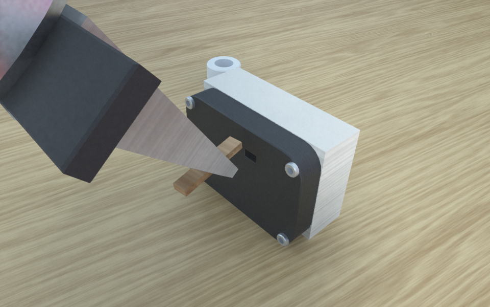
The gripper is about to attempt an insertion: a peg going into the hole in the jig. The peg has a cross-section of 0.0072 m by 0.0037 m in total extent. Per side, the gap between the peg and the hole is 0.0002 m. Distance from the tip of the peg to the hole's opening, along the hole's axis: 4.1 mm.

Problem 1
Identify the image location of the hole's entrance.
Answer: (250, 156)
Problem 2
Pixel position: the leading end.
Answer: (236, 142)
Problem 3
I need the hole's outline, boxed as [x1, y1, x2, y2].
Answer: [244, 148, 255, 163]
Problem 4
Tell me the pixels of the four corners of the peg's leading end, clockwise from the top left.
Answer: (229, 136), (241, 142), (242, 148), (230, 142)
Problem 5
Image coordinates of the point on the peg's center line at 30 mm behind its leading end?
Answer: (190, 180)
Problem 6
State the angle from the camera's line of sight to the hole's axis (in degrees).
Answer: 56°
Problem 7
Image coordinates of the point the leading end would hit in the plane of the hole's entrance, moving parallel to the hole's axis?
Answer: (242, 138)
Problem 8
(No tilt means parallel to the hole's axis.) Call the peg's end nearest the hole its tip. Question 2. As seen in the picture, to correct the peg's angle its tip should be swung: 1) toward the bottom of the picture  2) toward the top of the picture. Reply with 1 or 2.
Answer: 1
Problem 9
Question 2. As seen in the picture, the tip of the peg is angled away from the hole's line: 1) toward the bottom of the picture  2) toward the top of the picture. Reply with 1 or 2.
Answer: 2
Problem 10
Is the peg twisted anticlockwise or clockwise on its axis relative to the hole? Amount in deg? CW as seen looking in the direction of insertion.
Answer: Unclear from this view: somewhere between 22° clockwise and 6° anticlockwise. I'd look again from closer, or from another side.
